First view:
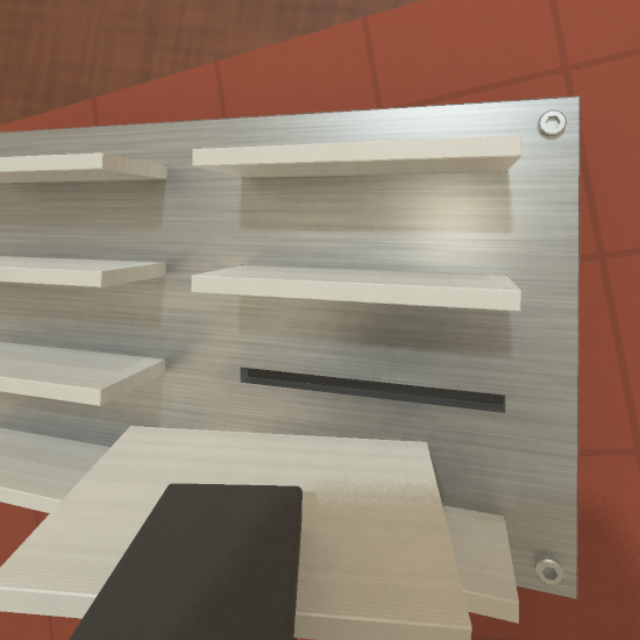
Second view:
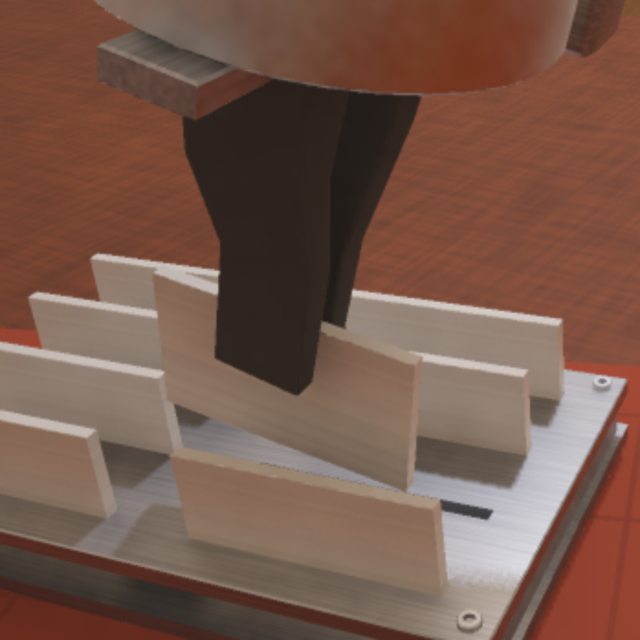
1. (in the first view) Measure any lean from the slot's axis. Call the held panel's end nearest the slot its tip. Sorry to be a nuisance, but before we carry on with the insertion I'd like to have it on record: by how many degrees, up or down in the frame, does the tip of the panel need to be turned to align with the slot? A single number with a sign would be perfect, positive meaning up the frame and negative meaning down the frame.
-6°

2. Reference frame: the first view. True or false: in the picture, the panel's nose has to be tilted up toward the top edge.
False

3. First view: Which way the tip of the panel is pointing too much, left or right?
It points too much to the left.

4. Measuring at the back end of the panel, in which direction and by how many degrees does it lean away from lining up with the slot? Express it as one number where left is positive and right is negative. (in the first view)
-11°

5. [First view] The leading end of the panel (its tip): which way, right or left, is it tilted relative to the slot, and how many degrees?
Left, 11°

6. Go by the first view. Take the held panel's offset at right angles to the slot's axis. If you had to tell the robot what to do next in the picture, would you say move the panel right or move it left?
I'd say move it right.

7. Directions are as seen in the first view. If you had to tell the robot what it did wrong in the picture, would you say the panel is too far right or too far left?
I'd say it's too far left.

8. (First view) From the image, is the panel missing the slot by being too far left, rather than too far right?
Yes

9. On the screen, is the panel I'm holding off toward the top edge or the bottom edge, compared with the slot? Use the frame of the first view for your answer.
bottom
